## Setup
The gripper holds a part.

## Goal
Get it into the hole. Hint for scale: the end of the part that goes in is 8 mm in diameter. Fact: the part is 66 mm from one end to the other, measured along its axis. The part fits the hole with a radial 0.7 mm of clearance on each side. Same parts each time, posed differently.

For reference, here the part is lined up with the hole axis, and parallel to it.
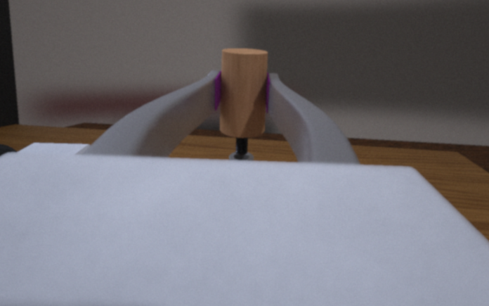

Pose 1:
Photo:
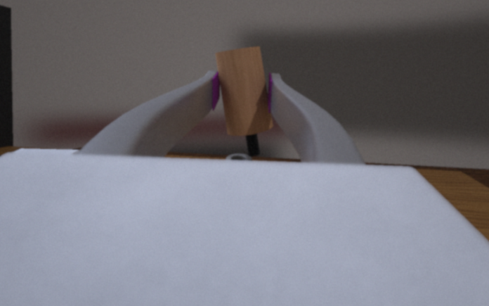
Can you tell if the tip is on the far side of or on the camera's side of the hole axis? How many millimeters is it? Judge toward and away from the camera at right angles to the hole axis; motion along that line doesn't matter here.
far side, 3.3 mm
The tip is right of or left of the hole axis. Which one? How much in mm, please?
right, 9.4 mm
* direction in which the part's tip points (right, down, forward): [0.15, 0.98, 0.13]

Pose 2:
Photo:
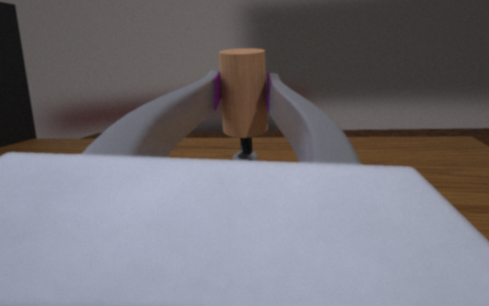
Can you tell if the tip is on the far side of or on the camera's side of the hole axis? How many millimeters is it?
camera's side, 3.0 mm
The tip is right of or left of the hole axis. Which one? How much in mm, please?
right, 1.1 mm
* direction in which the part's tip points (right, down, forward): [0.02, 0.96, 0.28]

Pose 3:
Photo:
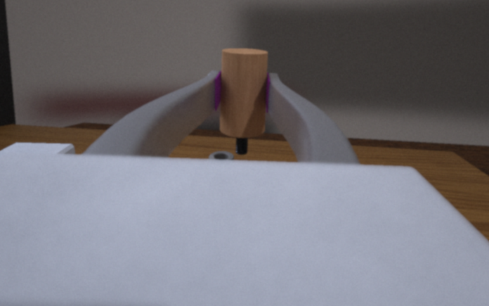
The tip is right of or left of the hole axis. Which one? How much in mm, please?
right, 12.9 mm
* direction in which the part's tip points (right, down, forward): [-0.05, 0.96, 0.27]

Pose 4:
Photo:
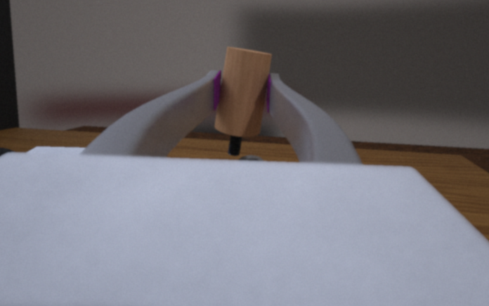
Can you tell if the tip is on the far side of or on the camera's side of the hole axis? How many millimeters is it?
far side, 2.4 mm
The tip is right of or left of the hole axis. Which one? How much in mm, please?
left, 11.2 mm
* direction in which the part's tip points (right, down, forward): [-0.17, 0.97, 0.18]

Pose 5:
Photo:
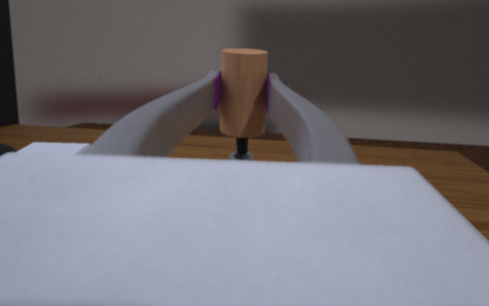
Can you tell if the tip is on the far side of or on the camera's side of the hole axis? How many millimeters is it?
0.0 mm
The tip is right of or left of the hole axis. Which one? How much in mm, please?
0.0 mm
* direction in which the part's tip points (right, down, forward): [-0.05, 0.96, 0.27]

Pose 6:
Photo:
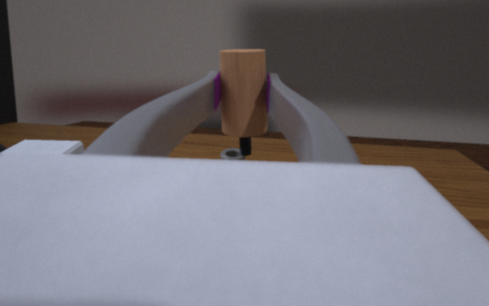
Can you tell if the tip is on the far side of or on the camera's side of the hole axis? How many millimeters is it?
camera's side, 1.0 mm
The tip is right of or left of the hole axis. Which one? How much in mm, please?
right, 8.0 mm
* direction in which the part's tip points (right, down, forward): [0.01, 0.97, 0.23]

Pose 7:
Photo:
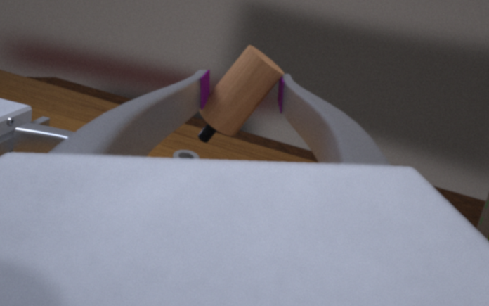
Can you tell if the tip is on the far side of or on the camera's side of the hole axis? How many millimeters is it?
far side, 8.8 mm
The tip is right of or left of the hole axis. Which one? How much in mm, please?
right, 6.9 mm
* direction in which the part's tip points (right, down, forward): [-0.63, 0.75, 0.22]
